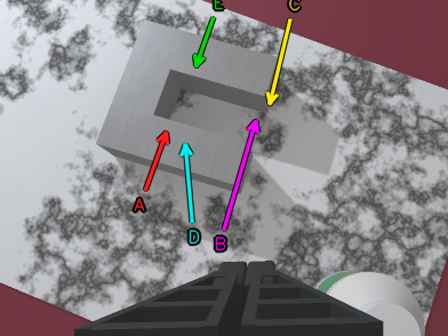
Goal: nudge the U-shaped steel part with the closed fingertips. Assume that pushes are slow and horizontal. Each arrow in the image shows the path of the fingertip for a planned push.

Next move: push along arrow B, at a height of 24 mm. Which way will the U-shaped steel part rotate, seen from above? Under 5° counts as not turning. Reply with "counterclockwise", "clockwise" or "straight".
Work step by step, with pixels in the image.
The push goes from (224, 229) to (255, 121).
In the image, it goes mostly up.
The center of mass is at (186, 106).
The push's line passes right of the center of mass.
Pushing up, right of the center of mass, turns it counterclockwise.
Answer: counterclockwise
